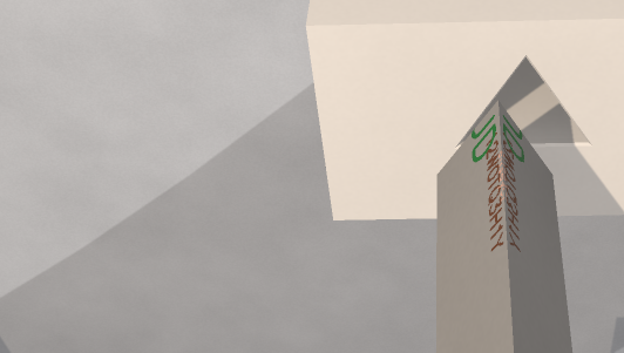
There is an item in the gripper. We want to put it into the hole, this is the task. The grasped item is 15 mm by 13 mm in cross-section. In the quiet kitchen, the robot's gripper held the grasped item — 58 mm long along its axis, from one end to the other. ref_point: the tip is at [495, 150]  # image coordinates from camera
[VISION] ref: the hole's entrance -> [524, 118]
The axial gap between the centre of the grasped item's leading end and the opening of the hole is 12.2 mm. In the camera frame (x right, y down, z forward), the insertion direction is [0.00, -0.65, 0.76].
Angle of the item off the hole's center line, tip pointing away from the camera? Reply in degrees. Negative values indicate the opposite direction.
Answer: 0.0

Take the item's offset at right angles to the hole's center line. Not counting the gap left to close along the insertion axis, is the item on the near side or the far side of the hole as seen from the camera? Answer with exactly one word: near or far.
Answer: near

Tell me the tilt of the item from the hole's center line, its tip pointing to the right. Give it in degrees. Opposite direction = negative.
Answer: 0.0

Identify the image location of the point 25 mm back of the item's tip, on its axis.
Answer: [505, 312]

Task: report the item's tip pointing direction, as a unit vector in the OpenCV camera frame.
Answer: [0.00, -0.65, 0.76]

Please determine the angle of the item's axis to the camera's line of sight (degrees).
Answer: 44.6 deg

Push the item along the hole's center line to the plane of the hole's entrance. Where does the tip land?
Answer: [492, 87]
